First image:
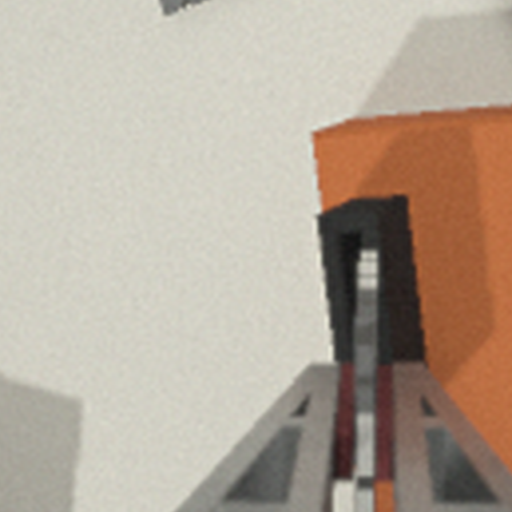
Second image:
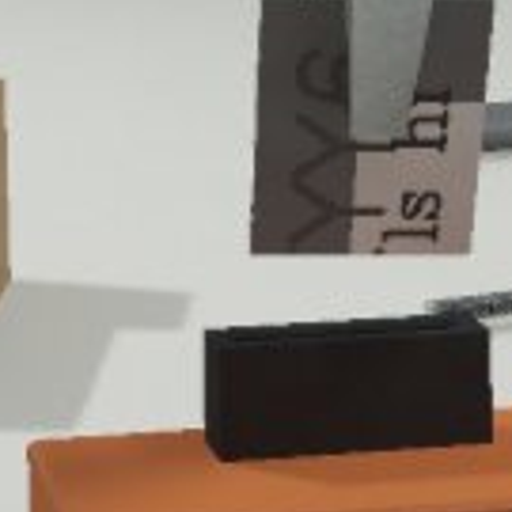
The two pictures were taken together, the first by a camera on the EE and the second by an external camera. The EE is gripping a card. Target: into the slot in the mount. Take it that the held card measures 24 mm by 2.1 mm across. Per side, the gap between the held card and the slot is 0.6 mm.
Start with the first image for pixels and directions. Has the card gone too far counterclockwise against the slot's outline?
No
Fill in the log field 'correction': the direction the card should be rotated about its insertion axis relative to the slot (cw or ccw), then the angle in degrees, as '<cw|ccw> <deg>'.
ccw 8
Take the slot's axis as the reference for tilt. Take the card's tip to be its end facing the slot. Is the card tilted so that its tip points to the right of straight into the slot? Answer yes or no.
no
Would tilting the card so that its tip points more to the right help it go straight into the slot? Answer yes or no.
yes
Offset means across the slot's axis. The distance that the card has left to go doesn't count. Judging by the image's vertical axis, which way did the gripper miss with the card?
Up
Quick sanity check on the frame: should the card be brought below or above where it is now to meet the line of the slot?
Below
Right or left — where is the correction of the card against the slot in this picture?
Left
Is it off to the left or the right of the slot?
right
